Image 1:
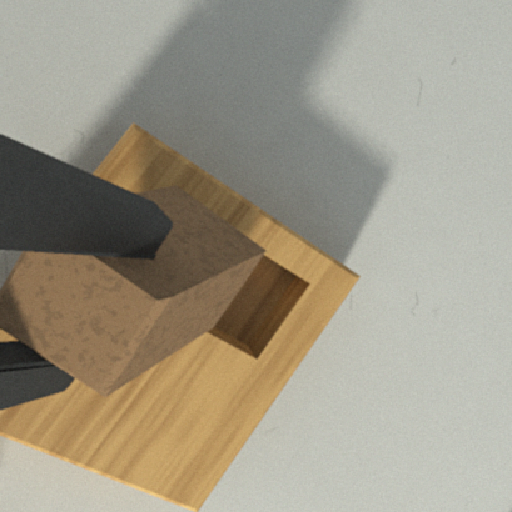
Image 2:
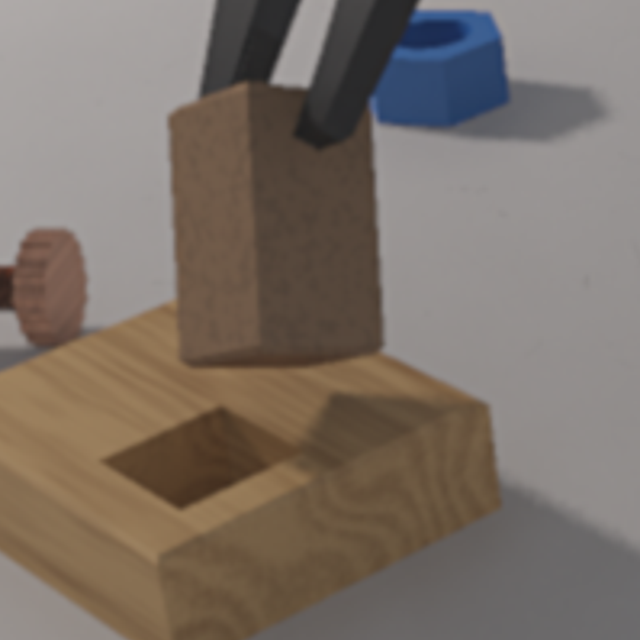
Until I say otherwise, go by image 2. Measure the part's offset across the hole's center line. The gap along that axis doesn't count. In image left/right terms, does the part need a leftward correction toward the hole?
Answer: Yes
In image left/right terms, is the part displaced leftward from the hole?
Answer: No
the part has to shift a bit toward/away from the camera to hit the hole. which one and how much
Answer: toward, 4 mm
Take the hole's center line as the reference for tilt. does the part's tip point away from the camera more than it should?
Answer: no
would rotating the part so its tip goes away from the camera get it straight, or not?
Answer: yes
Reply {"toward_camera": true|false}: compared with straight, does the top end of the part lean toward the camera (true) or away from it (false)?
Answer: {"toward_camera": false}
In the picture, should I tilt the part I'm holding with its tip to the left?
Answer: No
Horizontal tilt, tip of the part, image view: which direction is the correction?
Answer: Right
